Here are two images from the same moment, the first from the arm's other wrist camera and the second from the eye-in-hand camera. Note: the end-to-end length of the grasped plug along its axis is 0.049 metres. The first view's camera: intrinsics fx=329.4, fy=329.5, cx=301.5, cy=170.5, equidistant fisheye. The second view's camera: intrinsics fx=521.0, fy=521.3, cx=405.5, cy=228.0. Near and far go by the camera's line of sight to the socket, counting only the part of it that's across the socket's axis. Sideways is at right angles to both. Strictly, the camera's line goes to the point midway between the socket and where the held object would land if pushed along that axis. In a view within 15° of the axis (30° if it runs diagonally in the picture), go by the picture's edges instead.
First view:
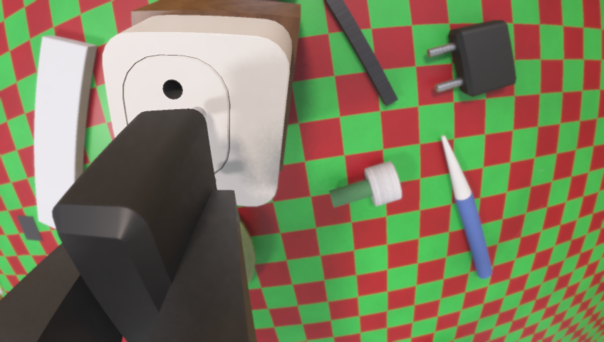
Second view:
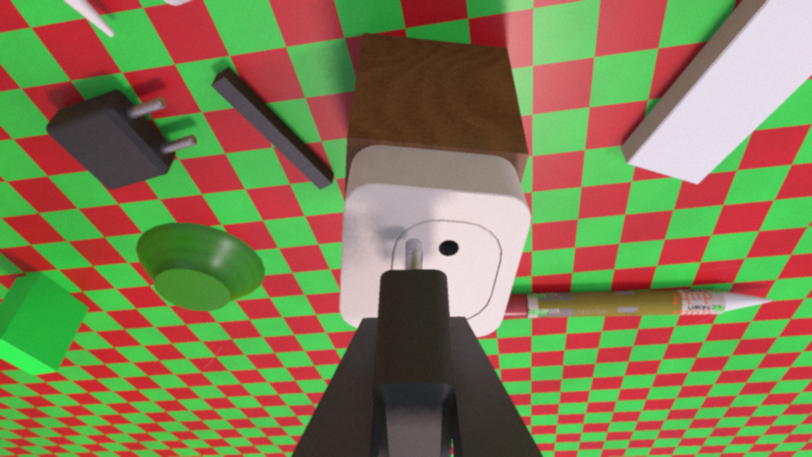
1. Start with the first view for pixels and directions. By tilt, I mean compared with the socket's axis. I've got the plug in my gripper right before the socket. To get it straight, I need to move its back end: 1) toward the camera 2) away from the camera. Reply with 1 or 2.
2
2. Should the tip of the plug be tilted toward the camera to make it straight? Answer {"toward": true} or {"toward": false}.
{"toward": true}
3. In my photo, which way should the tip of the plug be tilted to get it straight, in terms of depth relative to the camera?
Toward the camera
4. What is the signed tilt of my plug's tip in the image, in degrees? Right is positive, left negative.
2.1°
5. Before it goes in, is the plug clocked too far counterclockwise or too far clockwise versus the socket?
counterclockwise
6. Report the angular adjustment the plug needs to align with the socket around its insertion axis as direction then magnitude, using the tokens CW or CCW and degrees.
CW 7.0
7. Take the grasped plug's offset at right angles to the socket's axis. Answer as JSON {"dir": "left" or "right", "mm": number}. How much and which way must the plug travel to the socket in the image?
{"dir": "left", "mm": 10}
